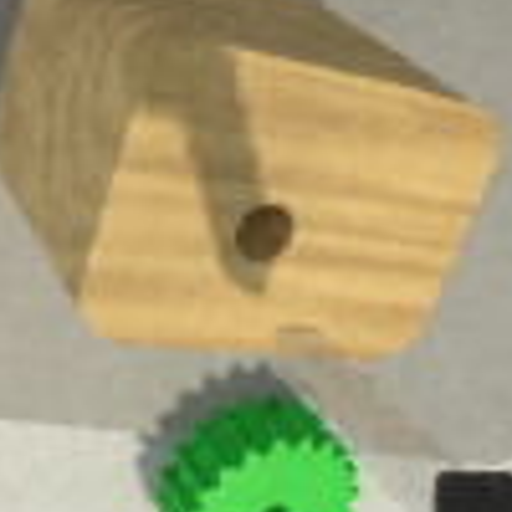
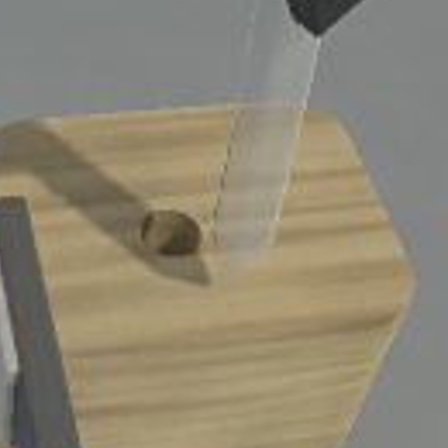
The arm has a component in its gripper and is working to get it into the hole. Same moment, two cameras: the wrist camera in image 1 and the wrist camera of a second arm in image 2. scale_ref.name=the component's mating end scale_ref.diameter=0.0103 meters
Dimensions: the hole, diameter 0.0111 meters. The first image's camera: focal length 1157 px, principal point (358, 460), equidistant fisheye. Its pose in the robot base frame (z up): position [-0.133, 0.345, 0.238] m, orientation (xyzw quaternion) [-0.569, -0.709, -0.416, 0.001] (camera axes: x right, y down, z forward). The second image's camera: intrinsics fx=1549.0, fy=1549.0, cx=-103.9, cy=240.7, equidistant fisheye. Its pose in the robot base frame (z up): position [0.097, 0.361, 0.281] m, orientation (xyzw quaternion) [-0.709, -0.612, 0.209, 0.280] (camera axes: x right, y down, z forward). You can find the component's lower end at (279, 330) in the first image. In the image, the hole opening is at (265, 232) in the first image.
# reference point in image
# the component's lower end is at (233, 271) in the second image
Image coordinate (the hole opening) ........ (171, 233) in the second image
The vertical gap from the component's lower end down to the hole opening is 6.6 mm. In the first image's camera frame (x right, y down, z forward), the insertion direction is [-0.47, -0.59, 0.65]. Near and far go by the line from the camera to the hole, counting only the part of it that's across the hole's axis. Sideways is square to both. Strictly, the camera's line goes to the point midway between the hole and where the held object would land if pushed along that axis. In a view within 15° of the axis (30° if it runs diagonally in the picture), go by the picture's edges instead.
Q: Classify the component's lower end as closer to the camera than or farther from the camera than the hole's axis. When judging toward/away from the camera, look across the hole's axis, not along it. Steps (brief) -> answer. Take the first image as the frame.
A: The first image: tip at (279, 330), hole at (265, 232)
The second image: tip at (233, 271), hole at (171, 233)
Let g be the gap along the axis, d the offset away from the first image's camera, and s the offset to the right in the first image
s ≈ -9.3 mm
In the first image it looks 14.1 mm out along the axis: 0.61 g + 0.79 d + 0.03 s = 14.1
In the second image it looks 11.7 mm across the axis (right is positive): 0.99 d + 0.13 s = 11.7
Solving: g = 6.7 mm, d = 13.0 mm
Answer: farther

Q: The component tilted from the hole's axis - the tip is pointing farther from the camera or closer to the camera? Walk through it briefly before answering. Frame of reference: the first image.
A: Tip at (279, 330)
30 mm back along its center line: (363, 417)
If it were straight, that would be at (362, 429)
The difference has a component of 8.6 px closer to the camera
At about 4.34 px/mm, that's 8.6 / 4.34 = 2.0 mm
Its tail end leans asin(2.0 / 30) = 4° that way, so its tip points farther from the camera
Answer: farther

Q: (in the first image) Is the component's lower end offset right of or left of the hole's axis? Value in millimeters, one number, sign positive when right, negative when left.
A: -9.3
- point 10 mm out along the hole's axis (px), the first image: (290, 260)
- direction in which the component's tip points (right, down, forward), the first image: [-0.48, -0.52, 0.70]
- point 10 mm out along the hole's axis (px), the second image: (182, 194)
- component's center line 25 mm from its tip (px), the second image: (258, 160)
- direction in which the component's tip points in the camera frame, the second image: [-0.01, 0.71, 0.71]
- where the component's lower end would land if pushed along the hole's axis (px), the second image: (224, 296)
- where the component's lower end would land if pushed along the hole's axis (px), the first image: (263, 311)
